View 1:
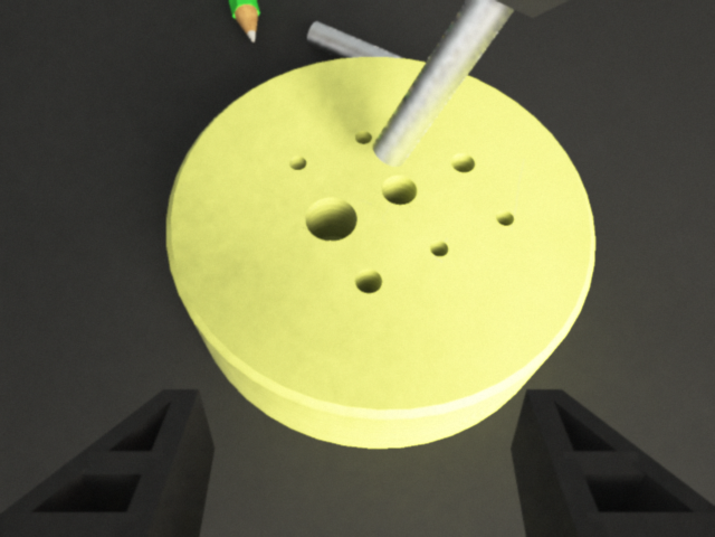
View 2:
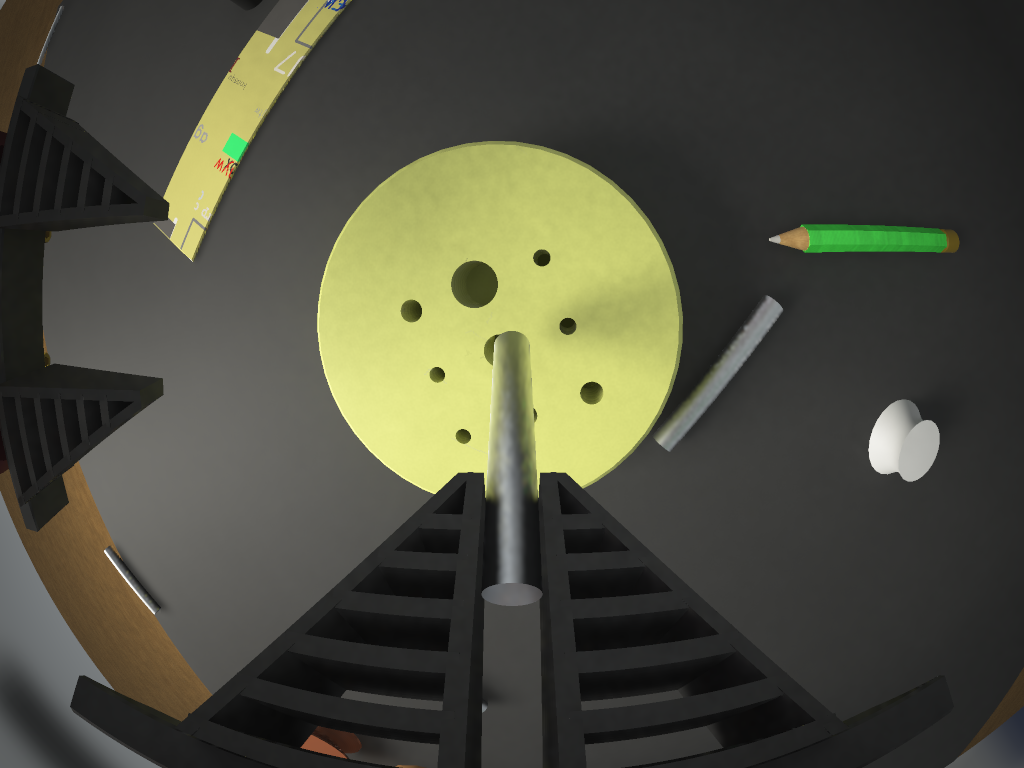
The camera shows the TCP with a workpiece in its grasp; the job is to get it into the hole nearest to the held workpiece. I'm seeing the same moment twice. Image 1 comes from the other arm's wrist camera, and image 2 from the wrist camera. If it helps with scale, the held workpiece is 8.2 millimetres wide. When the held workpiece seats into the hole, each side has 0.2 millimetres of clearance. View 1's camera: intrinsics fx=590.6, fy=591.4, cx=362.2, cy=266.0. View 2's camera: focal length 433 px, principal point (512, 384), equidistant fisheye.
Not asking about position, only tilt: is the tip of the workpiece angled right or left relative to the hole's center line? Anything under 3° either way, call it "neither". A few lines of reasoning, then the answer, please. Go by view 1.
Tip at (388, 153)
30 mm back along its center line: (462, 44)
If it were straight, that would be at (400, 46)
The difference has a component of 63.0 px right
At about 5.34 px/mm, that's 63.0 / 5.34 = 11.8 mm
Its tail end leans asin(11.8 / 30) = 23° that way, so its tip points left
So: left
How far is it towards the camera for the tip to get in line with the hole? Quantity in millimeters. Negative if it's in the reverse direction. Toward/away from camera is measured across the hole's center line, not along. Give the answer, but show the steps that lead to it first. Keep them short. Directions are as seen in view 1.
View 1: tip at (388, 153), hole at (399, 190)
View 2: tip at (512, 345), hole at (500, 351)
Let g be the gap along the axis, d the offset away from view 1's camera, and s the offset to the right in view 1
s ≈ -3.6 mm
In view 1 it looks 7.9 mm out along the axis: 0.59 g + 0.8 d + 0.02 s = 7.9
In view 2 it looks 1.2 mm across the axis (right is positive): 0.88 d + 0.47 s = 1.2
Solving: g = 9.1 mm, d = 3.3 mm
So: 3.3
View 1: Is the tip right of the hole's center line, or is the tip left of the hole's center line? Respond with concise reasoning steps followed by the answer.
Tip at (388, 153), hole at (399, 190)
Gap along the axis ≈ 9.0 mm
Pushed straight in, it lands at (385, 177)
Its miss has a component of 15.1 px left
Scale that way ≈ 4.18 px/mm
Offset = 15.1 / 4.18 = 3.6 mm
So: left
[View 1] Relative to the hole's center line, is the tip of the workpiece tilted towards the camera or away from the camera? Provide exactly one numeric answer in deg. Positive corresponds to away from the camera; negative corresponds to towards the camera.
-13
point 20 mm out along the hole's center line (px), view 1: (407, 133)
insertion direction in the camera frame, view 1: [-0.03, 0.48, 0.88]
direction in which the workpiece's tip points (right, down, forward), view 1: [-0.45, 0.56, 0.70]
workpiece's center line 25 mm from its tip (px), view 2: (512, 421)
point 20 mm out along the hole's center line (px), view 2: (486, 366)
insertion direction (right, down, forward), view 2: [0.12, -0.23, 0.97]
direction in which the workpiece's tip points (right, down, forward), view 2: [0.00, -0.63, 0.78]
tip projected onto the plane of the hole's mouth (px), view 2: (516, 340)
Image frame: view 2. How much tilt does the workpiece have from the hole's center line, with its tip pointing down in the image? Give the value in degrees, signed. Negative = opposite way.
-26
